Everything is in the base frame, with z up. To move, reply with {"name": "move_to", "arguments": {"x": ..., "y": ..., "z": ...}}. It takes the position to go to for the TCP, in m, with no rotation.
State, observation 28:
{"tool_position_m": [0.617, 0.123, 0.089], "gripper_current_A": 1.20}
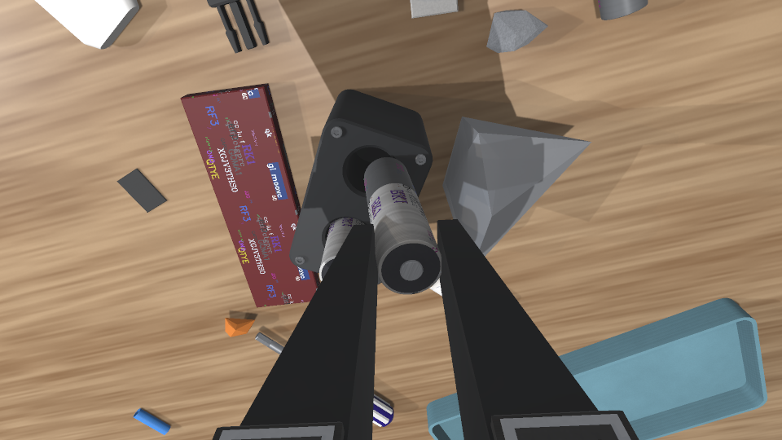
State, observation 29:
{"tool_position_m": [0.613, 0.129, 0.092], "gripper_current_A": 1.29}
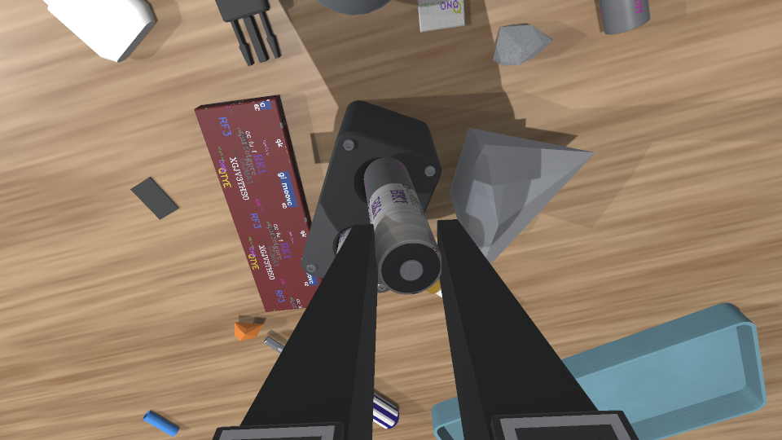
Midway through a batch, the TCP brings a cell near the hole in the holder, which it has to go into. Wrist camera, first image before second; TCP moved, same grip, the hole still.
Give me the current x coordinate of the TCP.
0.613
